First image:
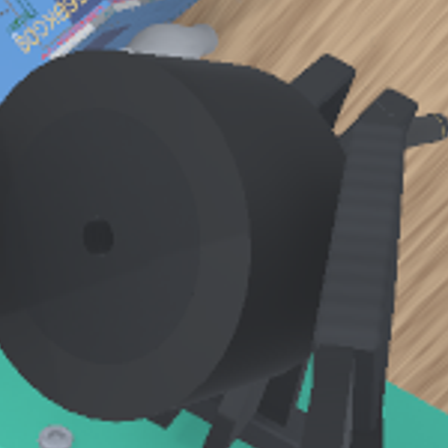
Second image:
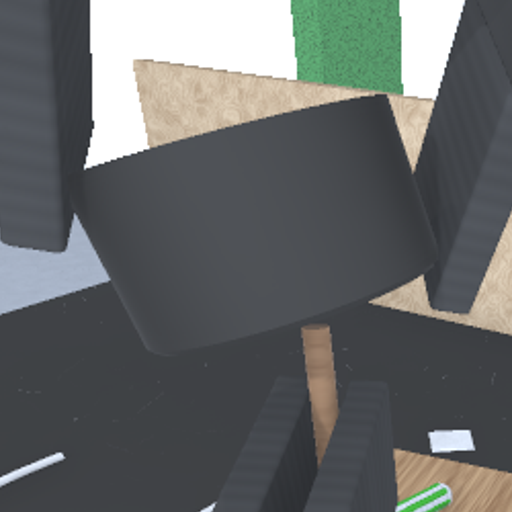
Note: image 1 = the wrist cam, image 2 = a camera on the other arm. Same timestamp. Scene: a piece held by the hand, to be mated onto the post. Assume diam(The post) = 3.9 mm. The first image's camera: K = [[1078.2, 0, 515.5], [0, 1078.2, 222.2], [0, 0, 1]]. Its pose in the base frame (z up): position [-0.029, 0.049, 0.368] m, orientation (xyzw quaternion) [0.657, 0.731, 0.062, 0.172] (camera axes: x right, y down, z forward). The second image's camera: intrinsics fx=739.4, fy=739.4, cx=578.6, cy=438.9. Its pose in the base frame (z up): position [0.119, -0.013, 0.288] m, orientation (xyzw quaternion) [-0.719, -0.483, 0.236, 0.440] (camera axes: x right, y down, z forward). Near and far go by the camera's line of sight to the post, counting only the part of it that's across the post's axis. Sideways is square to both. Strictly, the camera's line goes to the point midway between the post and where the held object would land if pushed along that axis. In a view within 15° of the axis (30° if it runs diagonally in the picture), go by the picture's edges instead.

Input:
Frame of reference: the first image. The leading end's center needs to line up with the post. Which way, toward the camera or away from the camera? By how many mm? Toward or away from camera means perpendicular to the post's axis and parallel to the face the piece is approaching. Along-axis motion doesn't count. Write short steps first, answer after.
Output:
The first image: leading end at (227, 224), post at (264, 161)
The second image: leading end at (301, 300), post at (315, 326)
Let g be the gap along the axis, d the offset away from the first image's camera, and s the offset downward in the first image
s ≈ 6.4 mm
In the first image it looks 6.0 mm out along the axis: 0.38 g + 0.93 d - 0.06 s = 6.0
In the second image it looks 3.6 mm out along the axis: 0.98 g - 0.08 d - 0.17 s = 3.6
Solving: g = 5.2 mm, d = 4.8 mm
Answer: Toward, 4.8 mm
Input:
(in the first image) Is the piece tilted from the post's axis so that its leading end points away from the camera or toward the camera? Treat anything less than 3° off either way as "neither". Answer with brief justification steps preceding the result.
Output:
If it were straight, the piece would be seen about 25° from end-on
It's seen about 39° from end-on
Its rear end leans 39 - 25 = 14° away from the camera, so its leading end points toward the camera
Answer: Toward
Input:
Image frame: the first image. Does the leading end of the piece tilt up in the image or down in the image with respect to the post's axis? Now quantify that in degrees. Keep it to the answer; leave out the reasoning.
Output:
Down, 7°
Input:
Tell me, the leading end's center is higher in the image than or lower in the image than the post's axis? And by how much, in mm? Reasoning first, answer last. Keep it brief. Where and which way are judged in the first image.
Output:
Leading end at (227, 224), post at (264, 161)
Gap along the axis ≈ 5.2 mm
Pushed straight on, it lands at (243, 219)
Its miss has a component of 50.5 px down in the image
Scale that way ≈ 7.94 px/mm
Offset = 50.5 / 7.94 = 6.4 mm
Answer: Lower, 6.4 mm
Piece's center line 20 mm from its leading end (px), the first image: (104, 236)
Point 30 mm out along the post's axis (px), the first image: (150, 184)
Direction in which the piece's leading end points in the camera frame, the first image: [0.40, -0.06, 0.91]
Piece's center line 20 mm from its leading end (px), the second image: (236, 145)
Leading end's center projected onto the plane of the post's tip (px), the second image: (306, 338)
